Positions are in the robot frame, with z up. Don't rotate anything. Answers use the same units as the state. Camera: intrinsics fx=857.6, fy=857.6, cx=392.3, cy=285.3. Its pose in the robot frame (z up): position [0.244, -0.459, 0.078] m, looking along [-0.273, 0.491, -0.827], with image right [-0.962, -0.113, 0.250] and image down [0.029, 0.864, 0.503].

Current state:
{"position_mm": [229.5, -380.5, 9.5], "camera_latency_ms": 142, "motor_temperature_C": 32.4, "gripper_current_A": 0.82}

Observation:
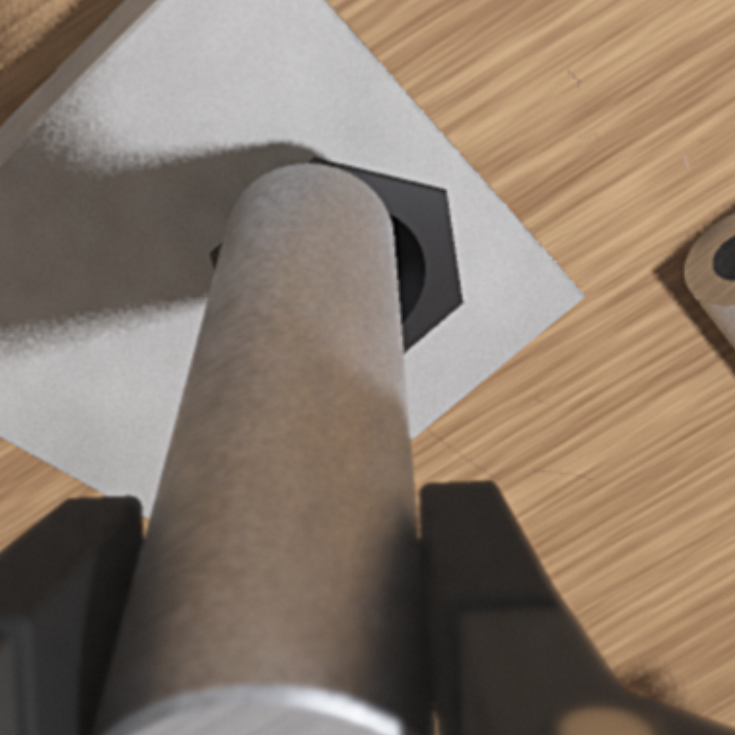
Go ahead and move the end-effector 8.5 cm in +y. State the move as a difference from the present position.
[0.0, 85.0, 0.0]
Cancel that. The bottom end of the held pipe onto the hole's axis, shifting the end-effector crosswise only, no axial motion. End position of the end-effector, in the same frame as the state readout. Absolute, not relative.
[219.1, -364.7, 9.5]
